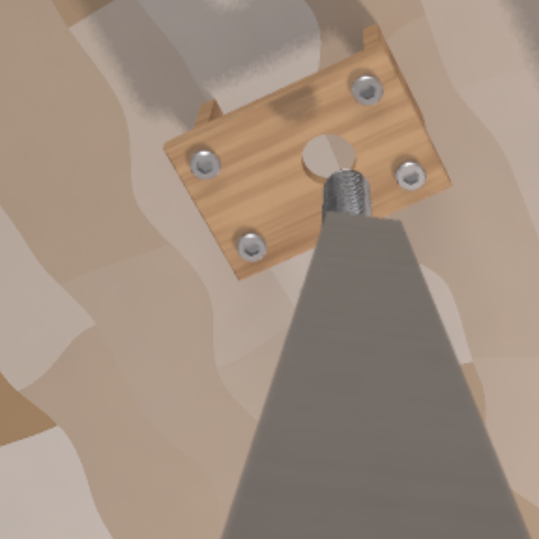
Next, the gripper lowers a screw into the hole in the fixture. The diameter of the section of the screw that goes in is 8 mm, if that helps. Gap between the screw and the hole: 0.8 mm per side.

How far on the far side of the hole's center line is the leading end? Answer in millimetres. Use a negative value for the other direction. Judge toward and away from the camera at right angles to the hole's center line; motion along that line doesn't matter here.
0.2
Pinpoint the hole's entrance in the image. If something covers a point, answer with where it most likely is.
(328, 159)
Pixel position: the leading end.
(346, 190)
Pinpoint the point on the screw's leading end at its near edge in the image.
(347, 168)
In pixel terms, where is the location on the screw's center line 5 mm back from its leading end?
(346, 202)
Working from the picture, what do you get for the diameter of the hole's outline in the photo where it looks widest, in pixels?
55
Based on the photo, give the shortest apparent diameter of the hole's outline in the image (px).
51
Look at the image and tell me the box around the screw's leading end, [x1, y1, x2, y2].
[323, 168, 370, 211]
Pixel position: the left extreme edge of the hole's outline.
(301, 159)
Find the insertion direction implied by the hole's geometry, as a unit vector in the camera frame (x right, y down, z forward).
[-0.03, -0.33, 0.94]
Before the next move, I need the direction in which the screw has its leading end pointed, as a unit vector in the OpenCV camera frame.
[-0.03, -0.33, 0.94]
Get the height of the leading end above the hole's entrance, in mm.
12.8
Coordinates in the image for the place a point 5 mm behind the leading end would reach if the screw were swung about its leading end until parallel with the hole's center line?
(346, 202)
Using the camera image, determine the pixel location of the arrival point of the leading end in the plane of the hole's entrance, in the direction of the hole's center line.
(346, 161)
